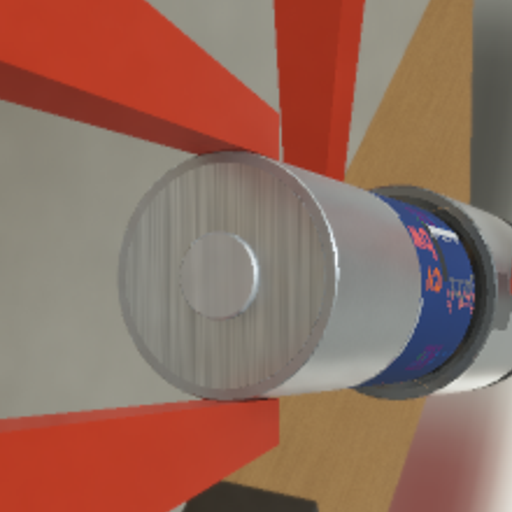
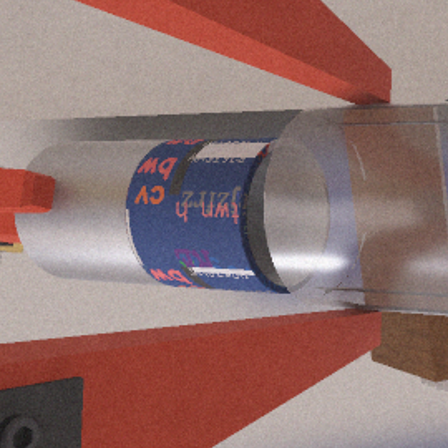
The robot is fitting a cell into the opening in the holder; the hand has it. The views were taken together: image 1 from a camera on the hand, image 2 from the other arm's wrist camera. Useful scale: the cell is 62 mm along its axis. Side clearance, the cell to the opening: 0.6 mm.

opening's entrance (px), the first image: (393, 292)
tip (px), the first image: (388, 293)
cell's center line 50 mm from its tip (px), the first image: (261, 280)
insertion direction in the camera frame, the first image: [0.35, -0.03, 0.94]
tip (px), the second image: (290, 216)
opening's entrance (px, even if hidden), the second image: (322, 206)
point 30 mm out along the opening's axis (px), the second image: (205, 204)
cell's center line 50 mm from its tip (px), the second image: (110, 211)
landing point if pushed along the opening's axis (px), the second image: (322, 217)
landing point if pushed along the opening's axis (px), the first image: (403, 294)
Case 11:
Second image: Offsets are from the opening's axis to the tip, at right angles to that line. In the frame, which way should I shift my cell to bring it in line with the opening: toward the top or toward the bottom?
top
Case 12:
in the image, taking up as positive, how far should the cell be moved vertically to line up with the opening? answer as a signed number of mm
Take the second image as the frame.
+2 mm
